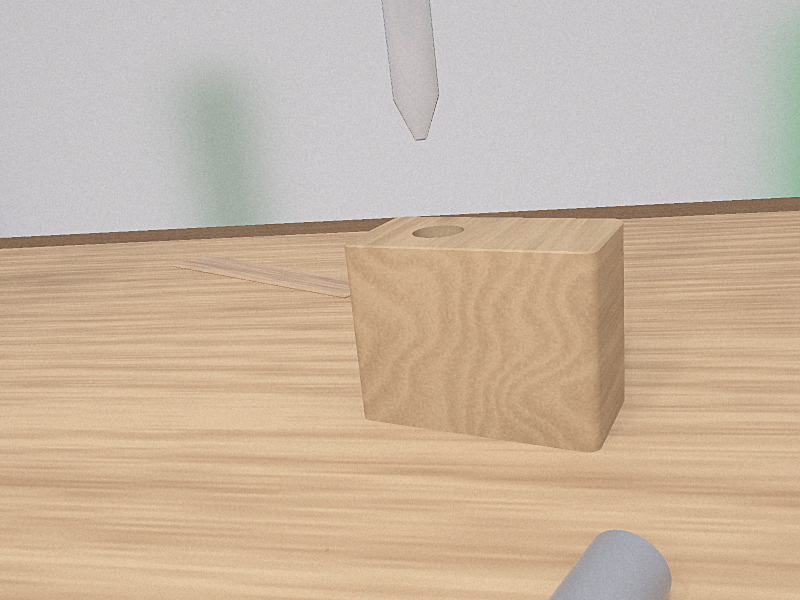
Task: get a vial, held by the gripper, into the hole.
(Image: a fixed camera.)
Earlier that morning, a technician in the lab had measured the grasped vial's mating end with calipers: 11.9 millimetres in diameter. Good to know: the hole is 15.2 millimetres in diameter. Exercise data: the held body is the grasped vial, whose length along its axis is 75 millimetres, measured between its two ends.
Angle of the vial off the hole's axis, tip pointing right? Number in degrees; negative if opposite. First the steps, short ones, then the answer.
Tip at [420, 139]
30 mm back along its center line: [407, 16]
If it were straight, that would be at [410, 16]
The difference has a component of 2.9 px left
At about 4.07 px/mm, that's 2.9 / 4.07 = 0.7 mm
Its top leans asin(0.7 / 30) = 1° that way, so its tip points right
Answer: 1
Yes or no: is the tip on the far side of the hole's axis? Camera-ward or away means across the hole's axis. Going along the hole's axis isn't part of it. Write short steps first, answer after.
Tip at [420, 139], hole at [438, 231]
Gap along the axis ≈ 28.7 mm
Pushed straight in, it lands at [429, 247]
Its miss has a component of 15.0 px to the near side
Scale that way ≈ 0.83 px/mm
Offset = 15.0 / 0.83 = 18.1 mm
Answer: no
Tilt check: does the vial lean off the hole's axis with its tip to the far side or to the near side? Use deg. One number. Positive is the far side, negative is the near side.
2
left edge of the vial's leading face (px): [415, 140]
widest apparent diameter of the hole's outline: 52 px
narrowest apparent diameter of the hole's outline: 12 px
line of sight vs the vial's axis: 82°
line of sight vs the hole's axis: 77°
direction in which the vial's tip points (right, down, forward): [0.12, 0.93, 0.34]
